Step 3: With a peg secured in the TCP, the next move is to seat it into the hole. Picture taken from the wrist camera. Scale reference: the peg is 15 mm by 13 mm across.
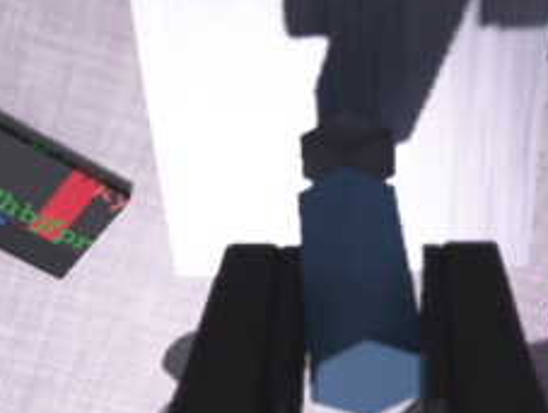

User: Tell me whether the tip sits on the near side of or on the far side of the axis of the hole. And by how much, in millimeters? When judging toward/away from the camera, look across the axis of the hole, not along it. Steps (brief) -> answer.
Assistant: Tip at [345, 206], hole at [347, 155]
Gap along the axis ≈ 7.5 mm
Pushed straight in, it lands at [345, 171]
Its miss has a component of 15.2 px to the far side
Scale that way ≈ 5.67 px/mm
Offset = 15.2 / 5.67 = 2.7 mm
Final answer: far side, 2.7 mm
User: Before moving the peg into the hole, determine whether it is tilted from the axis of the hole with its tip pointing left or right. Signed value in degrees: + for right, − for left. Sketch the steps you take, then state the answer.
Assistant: Tip at [345, 206]
20 mm back along its center line: [360, 315]
If it were straight, that would be at [345, 316]
The difference has a component of 14.3 px right
At about 8.46 px/mm, that's 14.3 / 8.46 = 1.7 mm
Its rear end leans asin(1.7 / 20) = 5° that way, so its tip points left
Final answer: -5
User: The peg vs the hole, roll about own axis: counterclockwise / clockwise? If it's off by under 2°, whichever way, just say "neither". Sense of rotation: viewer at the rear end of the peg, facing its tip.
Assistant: neither
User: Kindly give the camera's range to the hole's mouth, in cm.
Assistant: 14.7 cm
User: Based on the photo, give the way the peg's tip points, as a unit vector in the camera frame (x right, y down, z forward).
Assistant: [-0.11, -0.58, 0.81]
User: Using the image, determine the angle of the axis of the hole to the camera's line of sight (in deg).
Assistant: 38°
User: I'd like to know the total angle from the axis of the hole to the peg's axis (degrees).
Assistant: 5°
